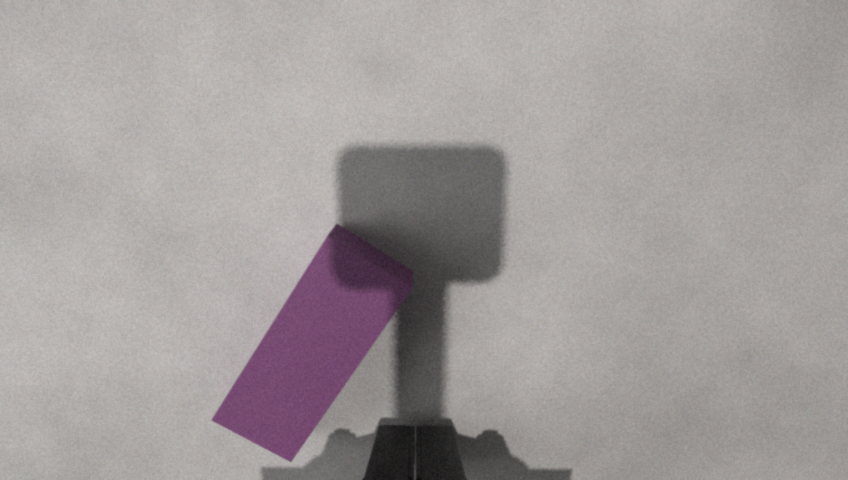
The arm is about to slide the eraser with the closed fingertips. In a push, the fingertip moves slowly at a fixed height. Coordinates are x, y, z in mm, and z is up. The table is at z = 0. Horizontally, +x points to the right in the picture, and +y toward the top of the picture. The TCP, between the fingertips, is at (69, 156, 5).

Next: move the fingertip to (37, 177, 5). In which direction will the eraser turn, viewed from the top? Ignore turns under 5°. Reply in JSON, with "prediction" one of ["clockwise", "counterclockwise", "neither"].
{"prediction": "clockwise"}

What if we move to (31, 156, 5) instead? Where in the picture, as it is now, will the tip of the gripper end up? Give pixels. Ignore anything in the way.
(284, 451)

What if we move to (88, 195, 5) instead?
(489, 326)
